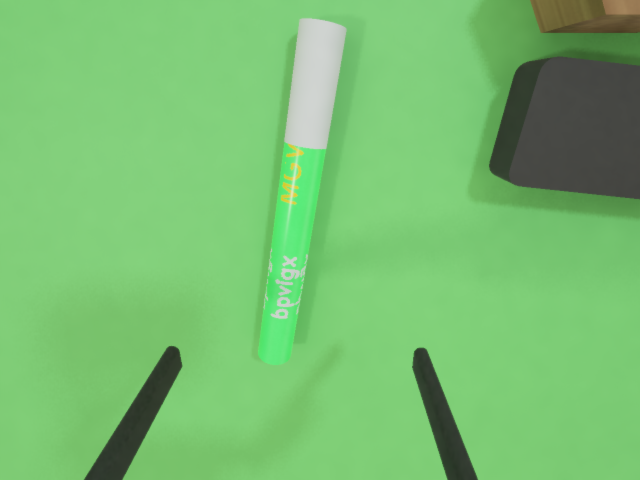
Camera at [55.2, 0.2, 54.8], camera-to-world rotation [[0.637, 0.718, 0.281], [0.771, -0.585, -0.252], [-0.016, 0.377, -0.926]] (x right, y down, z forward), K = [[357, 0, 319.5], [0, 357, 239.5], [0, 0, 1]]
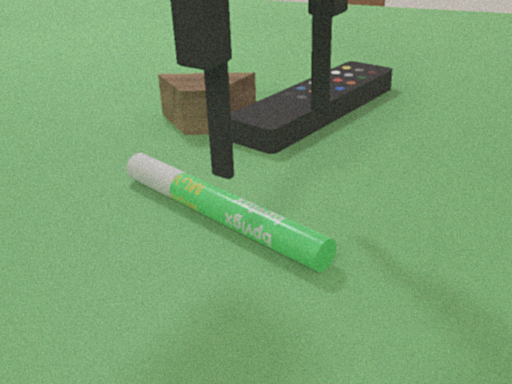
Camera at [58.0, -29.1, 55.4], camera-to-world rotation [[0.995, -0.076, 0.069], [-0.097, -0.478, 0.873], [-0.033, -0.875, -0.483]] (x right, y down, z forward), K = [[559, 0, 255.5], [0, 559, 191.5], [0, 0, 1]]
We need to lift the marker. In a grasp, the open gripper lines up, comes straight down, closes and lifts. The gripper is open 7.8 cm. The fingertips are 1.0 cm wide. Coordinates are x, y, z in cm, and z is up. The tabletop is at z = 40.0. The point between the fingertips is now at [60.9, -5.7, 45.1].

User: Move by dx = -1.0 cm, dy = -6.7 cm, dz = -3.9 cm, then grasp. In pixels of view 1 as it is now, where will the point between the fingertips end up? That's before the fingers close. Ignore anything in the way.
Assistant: [182, 359]

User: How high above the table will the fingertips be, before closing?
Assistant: 1.2 cm

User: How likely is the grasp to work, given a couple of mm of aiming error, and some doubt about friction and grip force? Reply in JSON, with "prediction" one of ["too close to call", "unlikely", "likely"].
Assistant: {"prediction": "unlikely"}

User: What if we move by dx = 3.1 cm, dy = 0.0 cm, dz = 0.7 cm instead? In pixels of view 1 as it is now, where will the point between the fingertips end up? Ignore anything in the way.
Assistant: [354, 428]

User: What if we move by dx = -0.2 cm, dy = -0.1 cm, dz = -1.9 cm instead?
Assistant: [296, 321]

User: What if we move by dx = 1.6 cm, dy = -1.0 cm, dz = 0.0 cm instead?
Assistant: [304, 399]

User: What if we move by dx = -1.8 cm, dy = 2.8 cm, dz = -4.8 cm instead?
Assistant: [326, 221]

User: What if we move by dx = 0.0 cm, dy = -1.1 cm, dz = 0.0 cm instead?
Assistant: [271, 373]
